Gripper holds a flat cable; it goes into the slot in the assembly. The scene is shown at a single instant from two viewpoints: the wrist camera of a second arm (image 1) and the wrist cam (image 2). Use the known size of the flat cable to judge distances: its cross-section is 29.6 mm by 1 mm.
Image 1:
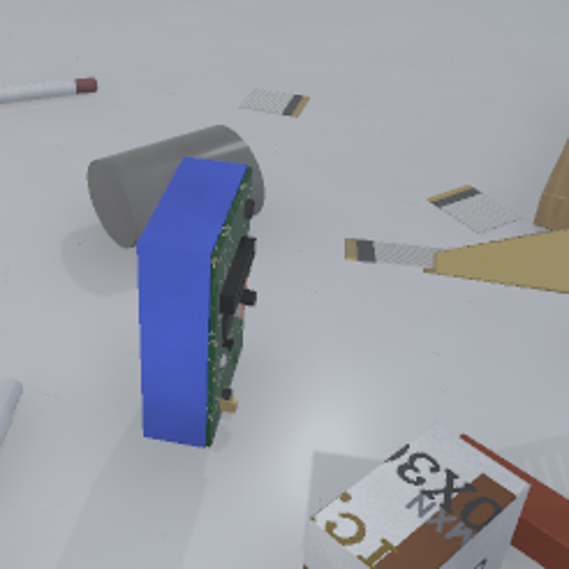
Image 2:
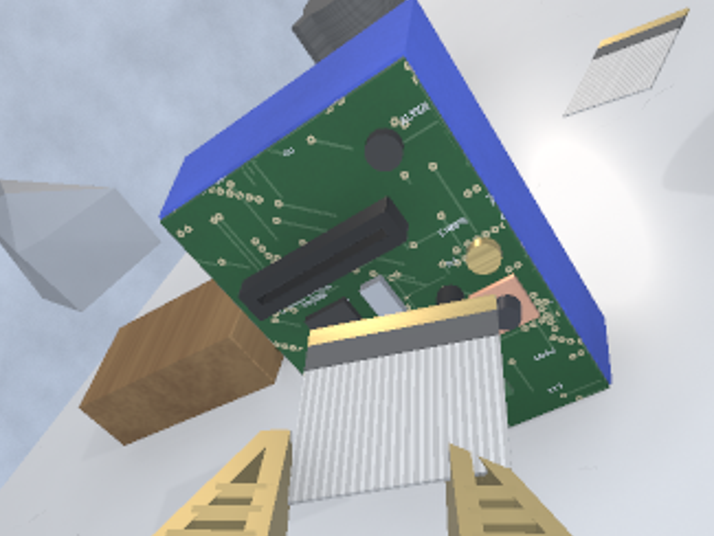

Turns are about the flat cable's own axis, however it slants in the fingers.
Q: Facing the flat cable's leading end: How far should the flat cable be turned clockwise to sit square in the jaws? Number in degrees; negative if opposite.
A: -15
